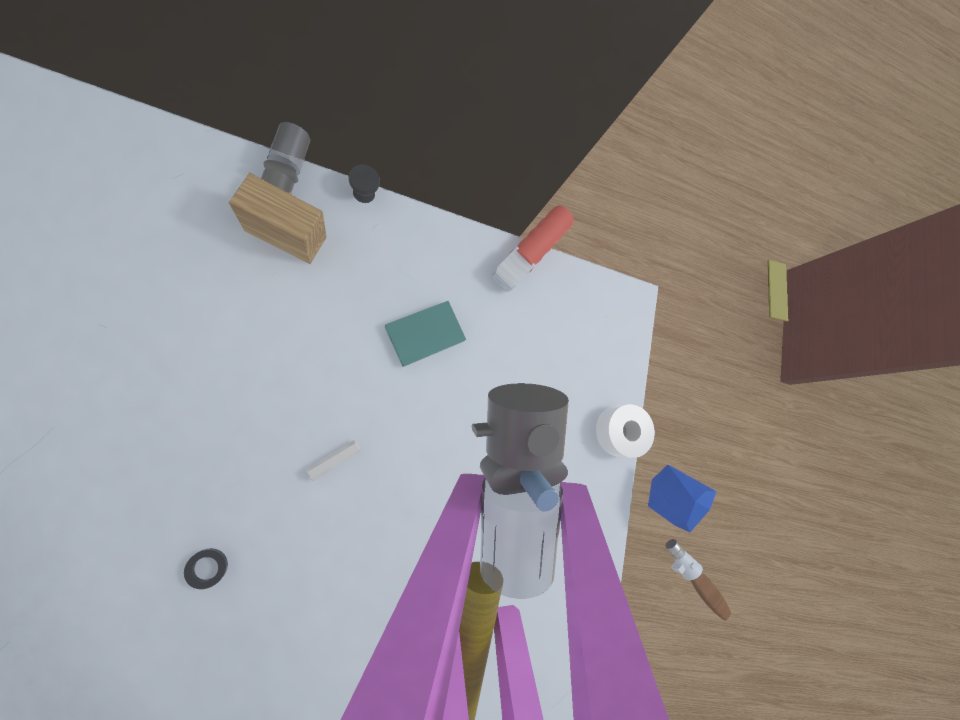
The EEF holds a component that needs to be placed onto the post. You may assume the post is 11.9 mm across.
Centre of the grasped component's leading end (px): x=517, y=569
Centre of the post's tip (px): x=482, y=577
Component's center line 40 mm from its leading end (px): x=525, y=431
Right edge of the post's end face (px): x=503, y=582
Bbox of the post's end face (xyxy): [461, 561, 503, 594]
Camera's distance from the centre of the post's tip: 13.2 cm
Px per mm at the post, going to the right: 3.7

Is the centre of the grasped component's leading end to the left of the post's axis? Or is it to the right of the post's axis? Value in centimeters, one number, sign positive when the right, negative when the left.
0.87

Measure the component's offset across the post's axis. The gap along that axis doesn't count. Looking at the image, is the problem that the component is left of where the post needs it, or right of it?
It's right of it.

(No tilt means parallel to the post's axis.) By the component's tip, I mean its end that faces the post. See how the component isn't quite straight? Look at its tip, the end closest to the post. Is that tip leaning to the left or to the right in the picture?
Right

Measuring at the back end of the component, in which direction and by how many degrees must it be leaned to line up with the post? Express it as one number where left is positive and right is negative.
-7°

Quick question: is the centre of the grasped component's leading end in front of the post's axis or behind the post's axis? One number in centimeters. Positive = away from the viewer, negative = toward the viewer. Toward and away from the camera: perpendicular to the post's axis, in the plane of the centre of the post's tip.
-0.16

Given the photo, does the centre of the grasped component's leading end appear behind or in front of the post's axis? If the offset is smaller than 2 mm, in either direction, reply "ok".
ok
